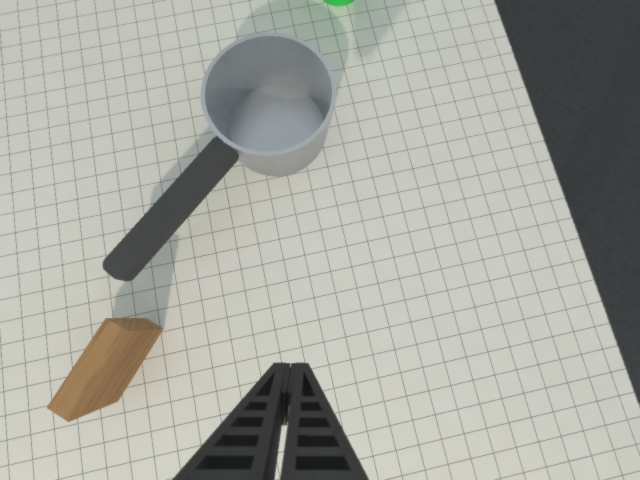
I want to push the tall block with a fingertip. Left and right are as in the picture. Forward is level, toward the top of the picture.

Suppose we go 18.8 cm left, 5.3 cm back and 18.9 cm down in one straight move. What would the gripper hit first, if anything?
The tall block
